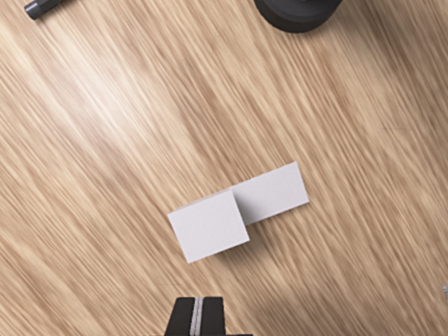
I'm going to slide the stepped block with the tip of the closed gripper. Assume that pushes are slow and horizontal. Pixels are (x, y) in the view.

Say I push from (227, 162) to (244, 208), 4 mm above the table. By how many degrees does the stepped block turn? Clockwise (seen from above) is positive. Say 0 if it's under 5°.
25
